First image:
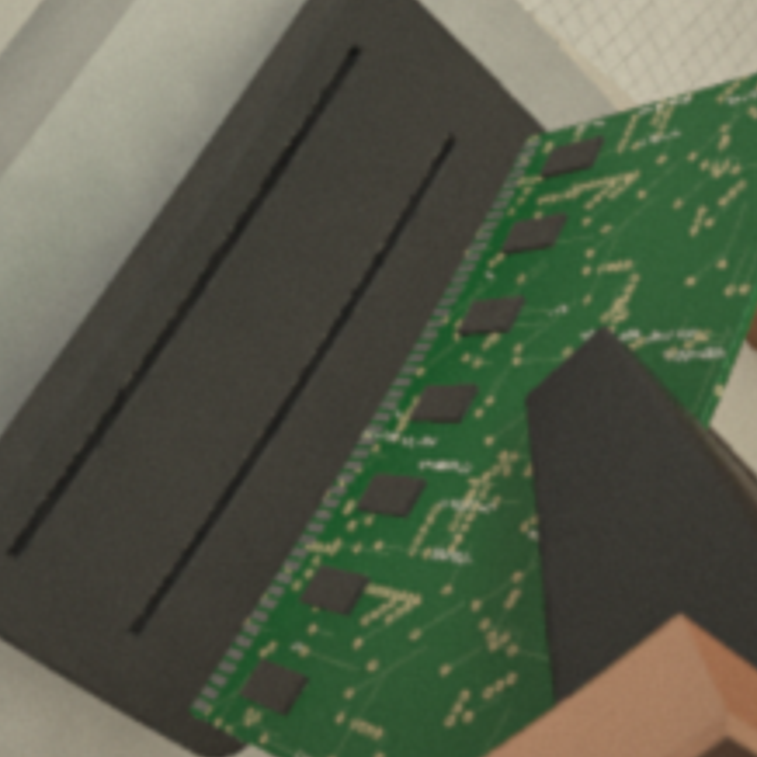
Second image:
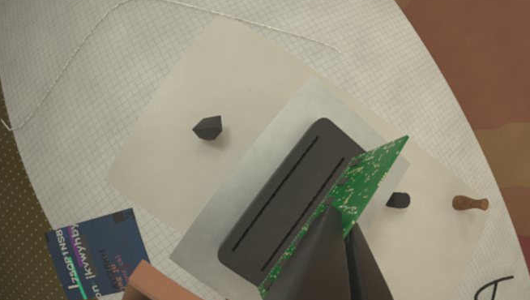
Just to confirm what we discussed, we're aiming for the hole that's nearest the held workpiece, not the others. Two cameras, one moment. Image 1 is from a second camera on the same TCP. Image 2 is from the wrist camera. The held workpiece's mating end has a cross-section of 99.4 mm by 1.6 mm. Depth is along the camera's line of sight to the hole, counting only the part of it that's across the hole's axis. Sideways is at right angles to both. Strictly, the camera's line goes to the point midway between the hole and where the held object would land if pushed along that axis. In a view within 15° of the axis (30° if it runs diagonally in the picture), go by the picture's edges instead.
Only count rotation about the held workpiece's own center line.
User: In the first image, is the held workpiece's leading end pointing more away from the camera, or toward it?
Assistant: away
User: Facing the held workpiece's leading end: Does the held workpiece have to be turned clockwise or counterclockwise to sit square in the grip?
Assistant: clockwise
